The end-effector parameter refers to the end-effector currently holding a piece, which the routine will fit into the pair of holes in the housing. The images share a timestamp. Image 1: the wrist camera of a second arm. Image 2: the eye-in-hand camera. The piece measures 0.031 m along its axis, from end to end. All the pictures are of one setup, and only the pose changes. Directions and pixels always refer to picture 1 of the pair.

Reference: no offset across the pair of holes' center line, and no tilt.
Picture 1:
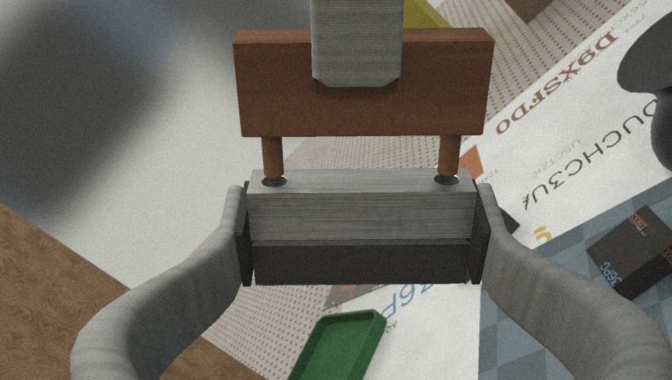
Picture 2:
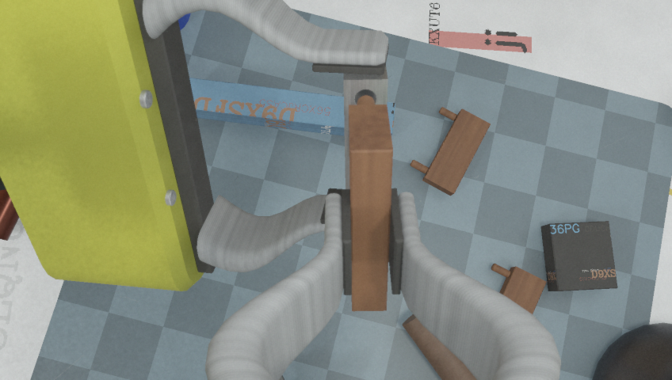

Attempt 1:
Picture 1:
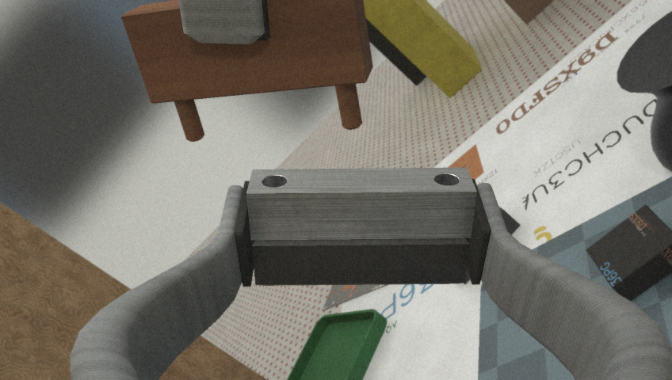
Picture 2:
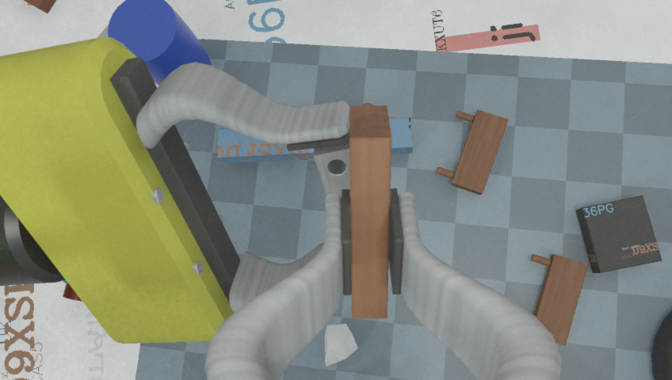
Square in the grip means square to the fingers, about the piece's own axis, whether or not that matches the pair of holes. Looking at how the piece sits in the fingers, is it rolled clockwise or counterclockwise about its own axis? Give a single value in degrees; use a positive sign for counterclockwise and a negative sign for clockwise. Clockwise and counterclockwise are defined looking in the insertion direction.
0
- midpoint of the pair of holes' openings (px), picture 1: (360, 180)
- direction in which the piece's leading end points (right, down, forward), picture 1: [0.17, 0.86, 0.48]

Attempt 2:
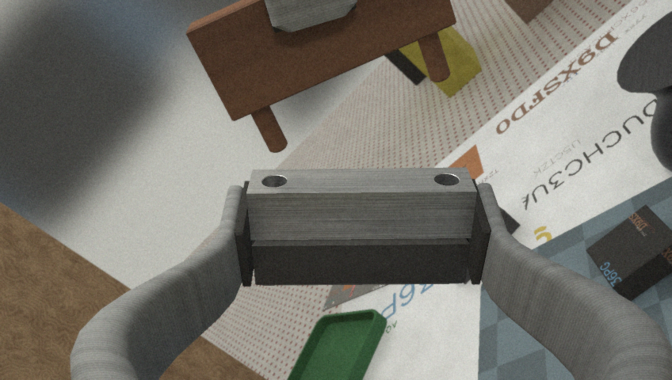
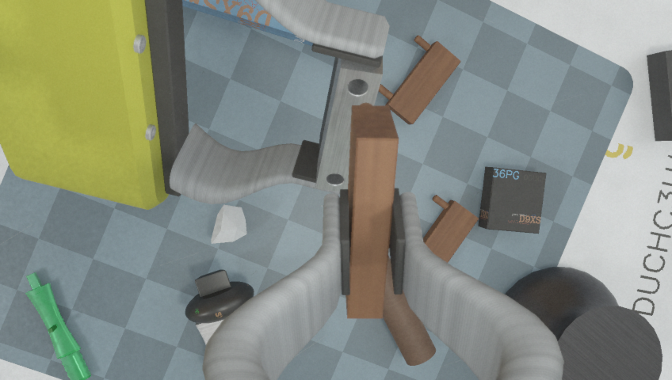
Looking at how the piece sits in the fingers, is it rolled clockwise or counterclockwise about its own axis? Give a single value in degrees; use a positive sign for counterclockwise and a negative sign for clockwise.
-3
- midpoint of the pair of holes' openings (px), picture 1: (360, 180)
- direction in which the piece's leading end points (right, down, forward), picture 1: [0.38, 0.81, 0.45]

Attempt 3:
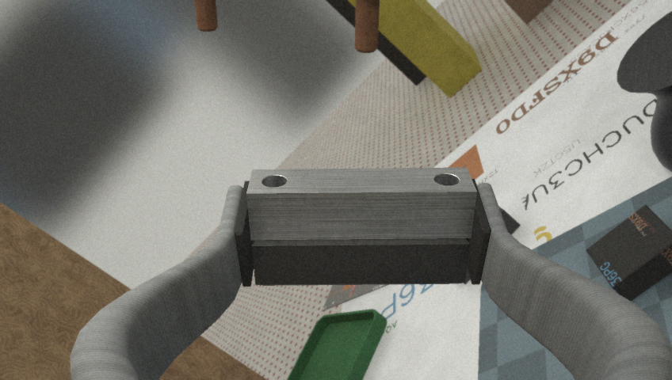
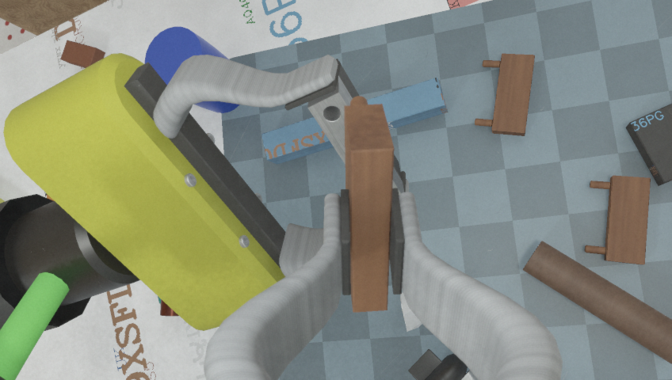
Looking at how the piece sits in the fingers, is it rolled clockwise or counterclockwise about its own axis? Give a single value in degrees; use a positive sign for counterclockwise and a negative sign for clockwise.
0
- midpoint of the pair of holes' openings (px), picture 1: (360, 180)
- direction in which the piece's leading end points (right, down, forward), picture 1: [-0.01, 0.89, 0.46]

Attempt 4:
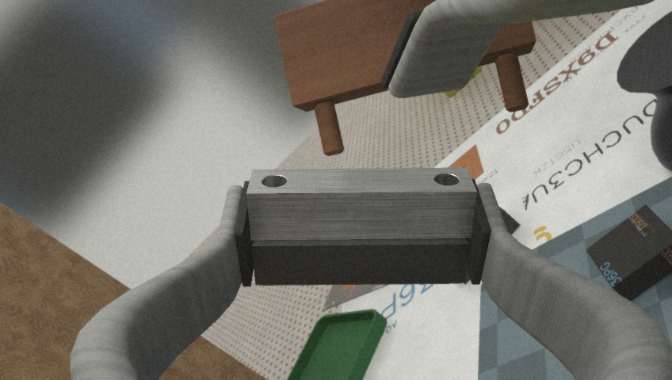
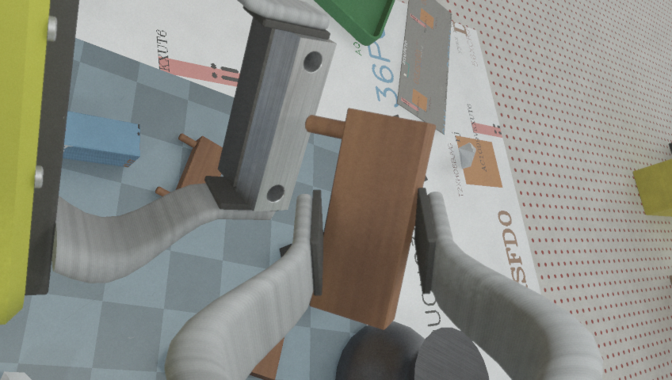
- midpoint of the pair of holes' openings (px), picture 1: (360, 180)
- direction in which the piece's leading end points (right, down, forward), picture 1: [0.21, 0.98, -0.03]

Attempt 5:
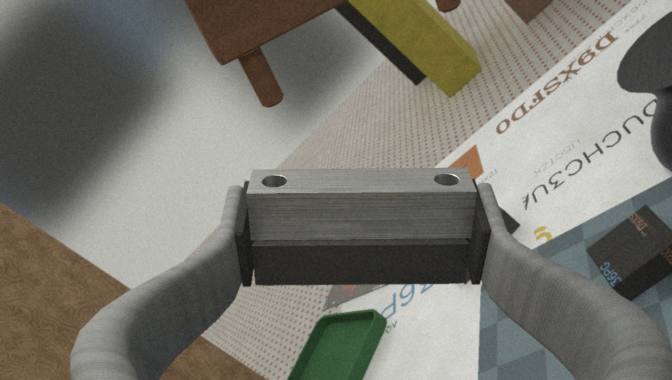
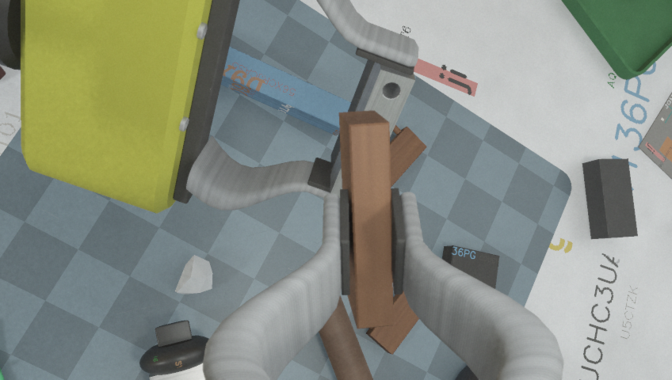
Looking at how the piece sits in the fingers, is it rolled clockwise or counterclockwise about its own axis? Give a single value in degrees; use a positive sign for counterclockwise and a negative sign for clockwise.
1
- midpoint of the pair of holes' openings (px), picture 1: (360, 180)
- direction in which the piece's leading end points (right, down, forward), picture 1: [0.39, 0.80, 0.46]
